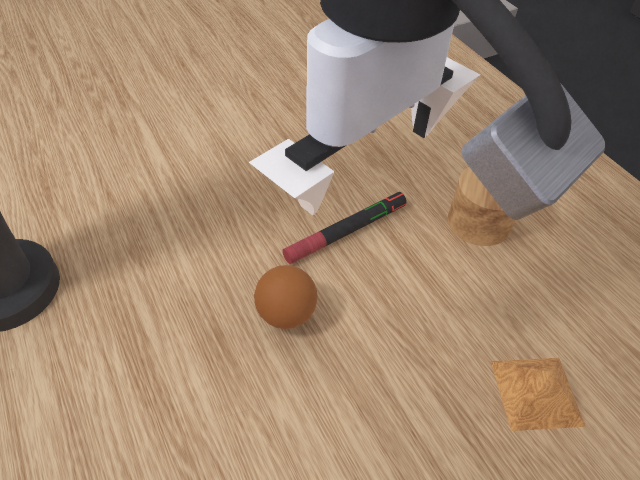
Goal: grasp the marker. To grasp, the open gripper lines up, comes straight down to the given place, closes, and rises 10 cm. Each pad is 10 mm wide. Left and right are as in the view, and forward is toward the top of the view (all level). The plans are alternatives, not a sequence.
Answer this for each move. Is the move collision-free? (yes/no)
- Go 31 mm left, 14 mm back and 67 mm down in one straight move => yes
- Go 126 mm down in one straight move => yes
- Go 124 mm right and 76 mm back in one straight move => yes
